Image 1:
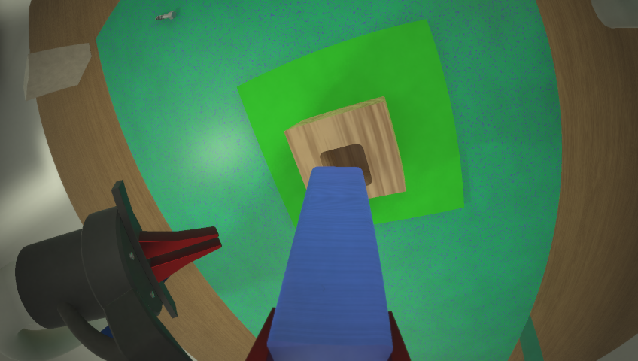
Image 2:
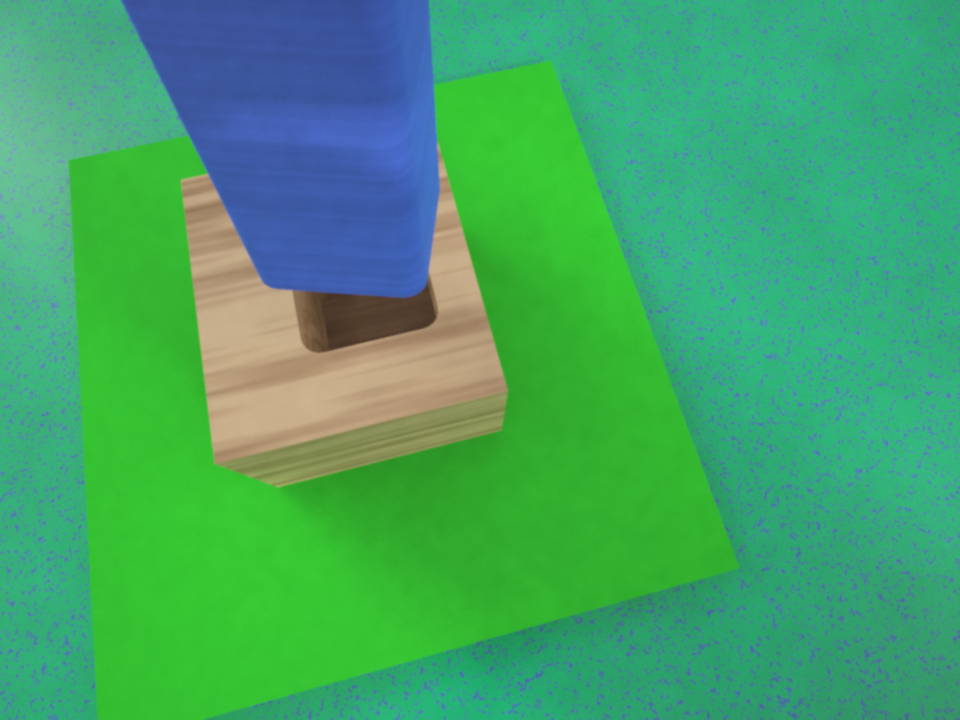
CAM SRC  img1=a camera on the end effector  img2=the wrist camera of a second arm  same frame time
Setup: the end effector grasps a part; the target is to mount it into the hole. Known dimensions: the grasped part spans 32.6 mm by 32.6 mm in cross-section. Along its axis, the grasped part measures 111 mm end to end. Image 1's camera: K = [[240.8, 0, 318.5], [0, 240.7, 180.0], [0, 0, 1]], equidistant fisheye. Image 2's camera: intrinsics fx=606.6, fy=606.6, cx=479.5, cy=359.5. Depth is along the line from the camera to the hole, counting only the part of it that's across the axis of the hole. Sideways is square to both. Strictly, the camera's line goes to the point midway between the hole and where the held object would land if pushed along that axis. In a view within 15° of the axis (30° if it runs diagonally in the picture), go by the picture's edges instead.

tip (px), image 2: (354, 227)
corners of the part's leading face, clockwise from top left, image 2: (292, 165), (442, 174), (424, 299), (254, 287)
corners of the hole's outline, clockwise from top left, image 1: (318, 153), (361, 142), (373, 184), (332, 192)
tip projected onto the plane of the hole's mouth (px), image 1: (343, 173)
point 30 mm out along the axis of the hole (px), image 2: (332, 212)
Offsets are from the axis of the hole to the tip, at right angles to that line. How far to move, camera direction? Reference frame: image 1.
4.3 mm toward the camera.
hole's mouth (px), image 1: (346, 168)
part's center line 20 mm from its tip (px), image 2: (335, 150)
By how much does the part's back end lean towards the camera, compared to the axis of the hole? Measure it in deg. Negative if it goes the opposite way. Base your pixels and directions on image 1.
4
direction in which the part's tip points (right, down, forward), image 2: [-0.01, 0.48, 0.87]
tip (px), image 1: (336, 190)
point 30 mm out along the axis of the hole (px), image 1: (338, 186)
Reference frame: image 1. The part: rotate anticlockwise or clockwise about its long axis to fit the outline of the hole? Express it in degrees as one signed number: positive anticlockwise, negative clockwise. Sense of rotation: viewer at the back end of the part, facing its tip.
19
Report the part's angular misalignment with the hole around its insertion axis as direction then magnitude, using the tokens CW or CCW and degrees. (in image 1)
CW 19
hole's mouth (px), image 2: (360, 278)
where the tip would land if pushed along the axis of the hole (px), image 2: (375, 285)
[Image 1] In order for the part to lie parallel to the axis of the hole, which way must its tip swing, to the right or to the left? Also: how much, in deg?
10 degrees right
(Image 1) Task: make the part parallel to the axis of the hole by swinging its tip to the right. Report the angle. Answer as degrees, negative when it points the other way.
10
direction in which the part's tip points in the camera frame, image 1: [0.08, -0.43, 0.90]
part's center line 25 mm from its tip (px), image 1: (336, 210)
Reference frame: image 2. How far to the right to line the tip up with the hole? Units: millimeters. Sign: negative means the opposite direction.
-2.9
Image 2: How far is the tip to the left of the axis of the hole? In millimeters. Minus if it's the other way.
-2.9
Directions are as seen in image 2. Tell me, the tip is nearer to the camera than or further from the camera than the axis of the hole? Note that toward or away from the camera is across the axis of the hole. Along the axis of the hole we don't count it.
nearer
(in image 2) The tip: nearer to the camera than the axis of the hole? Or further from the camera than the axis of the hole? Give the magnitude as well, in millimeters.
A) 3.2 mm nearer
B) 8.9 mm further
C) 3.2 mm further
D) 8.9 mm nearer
A
